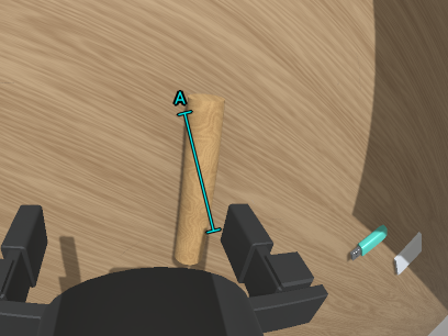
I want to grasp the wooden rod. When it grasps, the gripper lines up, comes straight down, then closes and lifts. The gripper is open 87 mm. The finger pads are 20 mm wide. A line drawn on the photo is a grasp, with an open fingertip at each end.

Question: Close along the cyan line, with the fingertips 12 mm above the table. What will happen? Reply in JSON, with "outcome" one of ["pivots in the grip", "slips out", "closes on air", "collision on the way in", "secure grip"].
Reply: {"outcome": "collision on the way in"}
